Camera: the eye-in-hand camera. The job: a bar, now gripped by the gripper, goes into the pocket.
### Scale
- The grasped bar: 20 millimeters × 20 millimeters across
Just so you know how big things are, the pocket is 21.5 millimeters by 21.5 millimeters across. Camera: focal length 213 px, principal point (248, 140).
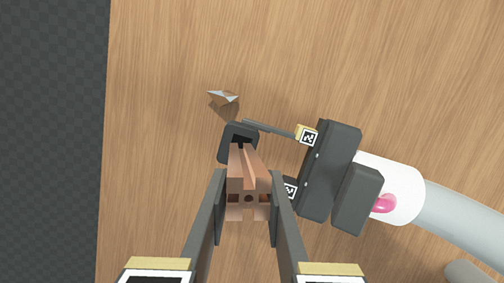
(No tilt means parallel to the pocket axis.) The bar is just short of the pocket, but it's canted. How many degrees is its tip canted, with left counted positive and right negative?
+3.2°
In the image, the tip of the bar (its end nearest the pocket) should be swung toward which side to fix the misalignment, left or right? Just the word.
right
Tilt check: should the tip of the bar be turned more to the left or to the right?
right
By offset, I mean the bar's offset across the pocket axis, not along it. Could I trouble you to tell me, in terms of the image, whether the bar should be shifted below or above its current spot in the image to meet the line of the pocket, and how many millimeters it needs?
Above, 2 mm
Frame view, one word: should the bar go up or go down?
up
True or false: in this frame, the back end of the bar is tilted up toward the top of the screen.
True
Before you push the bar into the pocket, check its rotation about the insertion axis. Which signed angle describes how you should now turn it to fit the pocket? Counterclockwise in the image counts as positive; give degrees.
-14.9°
